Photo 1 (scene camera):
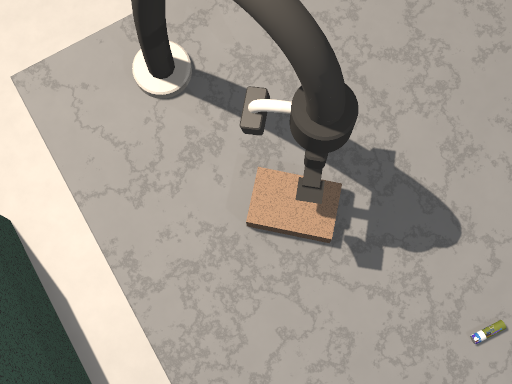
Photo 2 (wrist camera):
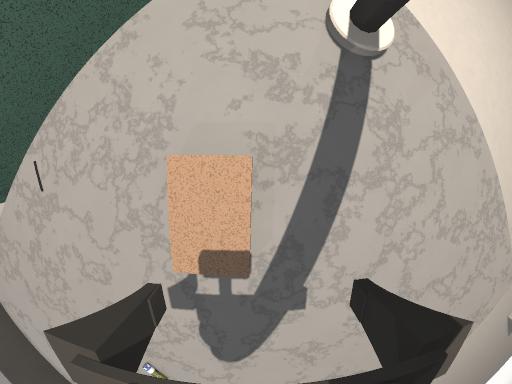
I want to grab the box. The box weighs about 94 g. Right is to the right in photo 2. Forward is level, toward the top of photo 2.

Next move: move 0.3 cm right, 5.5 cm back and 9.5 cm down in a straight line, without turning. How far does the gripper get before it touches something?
All the way
